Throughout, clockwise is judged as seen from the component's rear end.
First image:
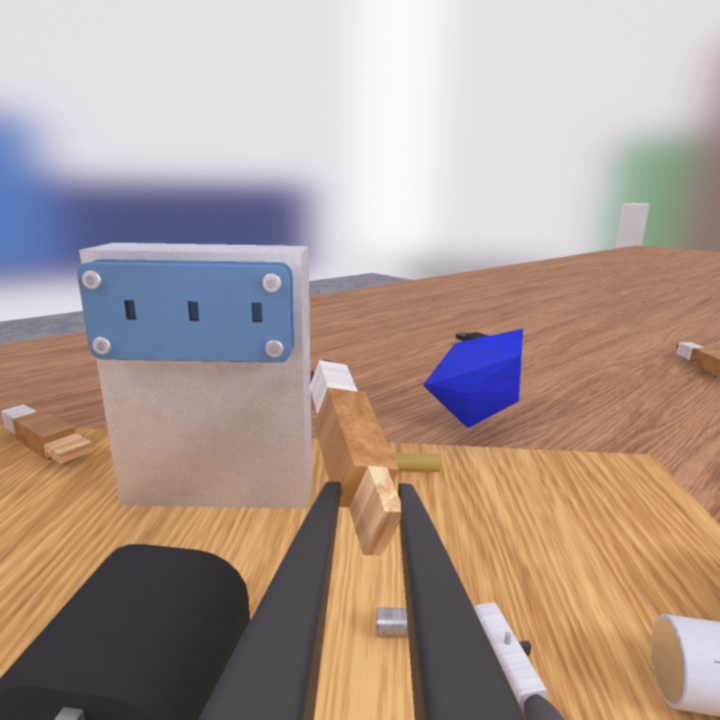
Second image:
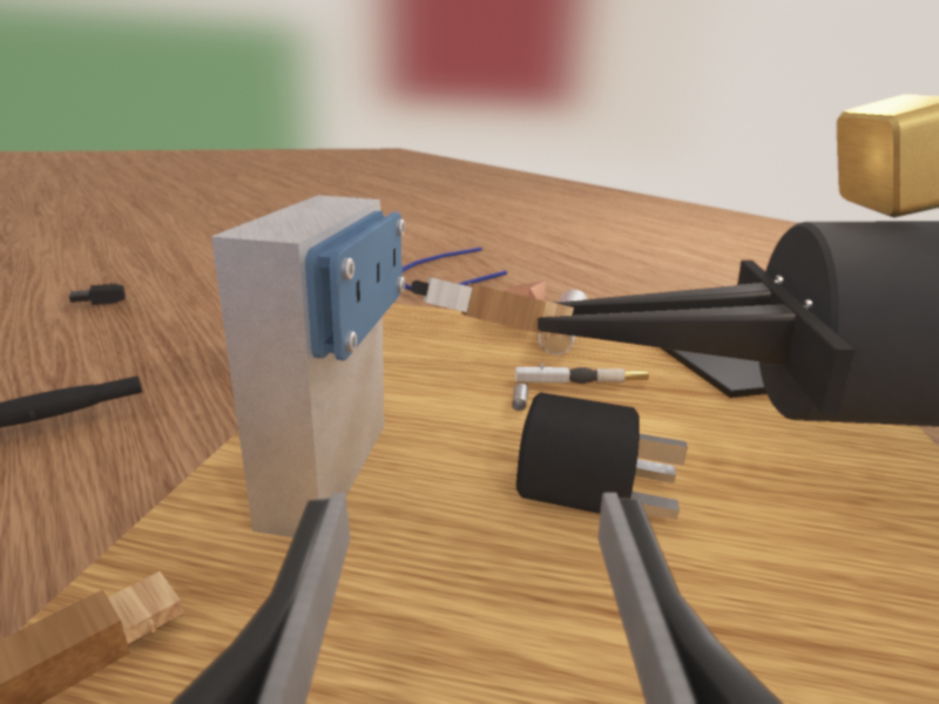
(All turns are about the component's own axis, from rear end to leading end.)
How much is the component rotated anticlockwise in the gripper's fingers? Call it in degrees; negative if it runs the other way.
-20
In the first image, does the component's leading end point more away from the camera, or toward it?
Away
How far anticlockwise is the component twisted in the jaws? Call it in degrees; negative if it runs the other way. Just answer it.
-20
